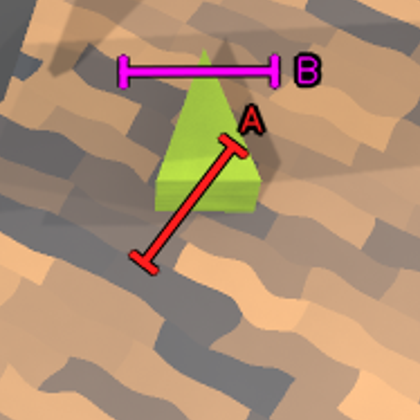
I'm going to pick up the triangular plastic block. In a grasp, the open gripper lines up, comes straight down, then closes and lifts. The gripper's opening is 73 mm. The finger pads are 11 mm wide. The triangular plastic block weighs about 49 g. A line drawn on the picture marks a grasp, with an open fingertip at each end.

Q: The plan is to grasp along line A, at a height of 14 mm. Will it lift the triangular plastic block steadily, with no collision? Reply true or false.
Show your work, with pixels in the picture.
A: Open fingertips: (143, 262) and (233, 146)
Way in: a finger hits the triangular plastic block at (237, 127).
Answer: false
